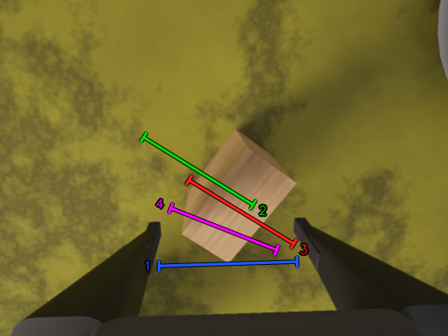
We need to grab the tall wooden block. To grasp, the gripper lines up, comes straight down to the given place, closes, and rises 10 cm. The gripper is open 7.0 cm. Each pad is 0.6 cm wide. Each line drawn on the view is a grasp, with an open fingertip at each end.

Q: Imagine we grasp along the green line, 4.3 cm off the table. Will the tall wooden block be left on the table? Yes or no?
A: Yes
